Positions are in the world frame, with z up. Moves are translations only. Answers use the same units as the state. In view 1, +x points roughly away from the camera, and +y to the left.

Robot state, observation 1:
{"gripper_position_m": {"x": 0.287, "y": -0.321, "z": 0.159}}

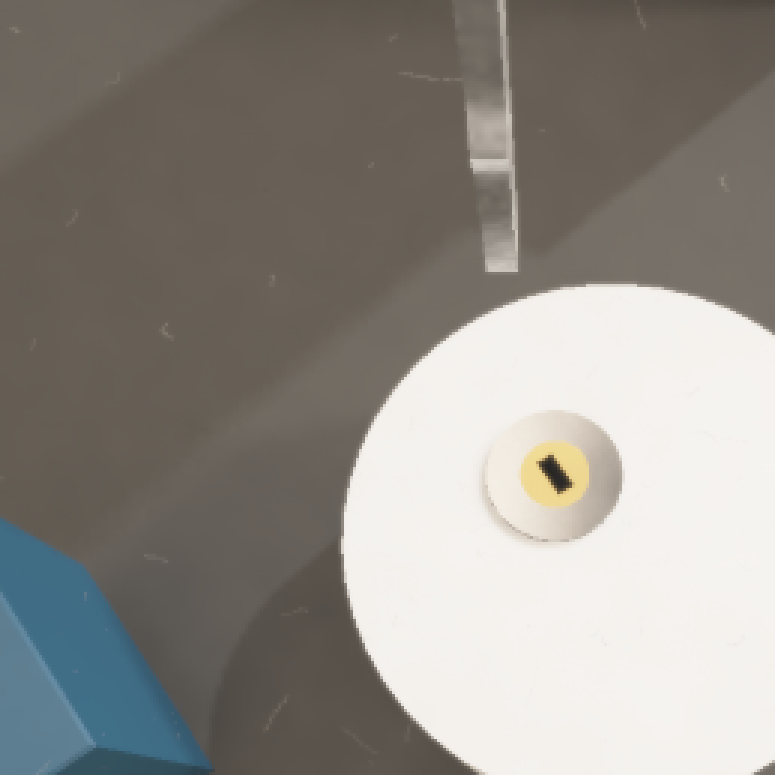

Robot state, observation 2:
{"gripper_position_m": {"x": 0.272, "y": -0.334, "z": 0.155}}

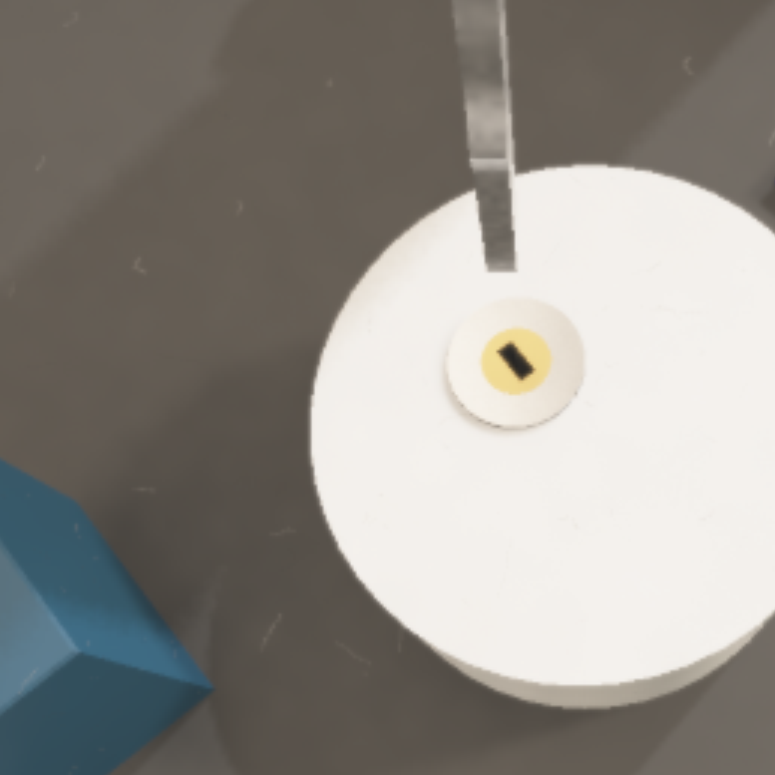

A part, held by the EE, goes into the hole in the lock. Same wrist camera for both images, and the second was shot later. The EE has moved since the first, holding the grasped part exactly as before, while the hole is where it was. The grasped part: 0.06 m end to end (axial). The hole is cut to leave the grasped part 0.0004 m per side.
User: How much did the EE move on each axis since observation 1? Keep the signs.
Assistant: {"x": -0.015, "y": -0.013, "z": -0.004}
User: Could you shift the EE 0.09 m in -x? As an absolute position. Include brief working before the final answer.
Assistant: Now at {"x": 0.272, "y": -0.334, "z": 0.155}
Move by {"x": -0.090, "y": 0.000, "z": 0.000}
x: 0.272 - 0.090 = 0.182
y: -0.334 + 0.000 = -0.334
z: 0.155 + 0.000 = 0.155
Final answer: {"x": 0.182, "y": -0.334, "z": 0.155}
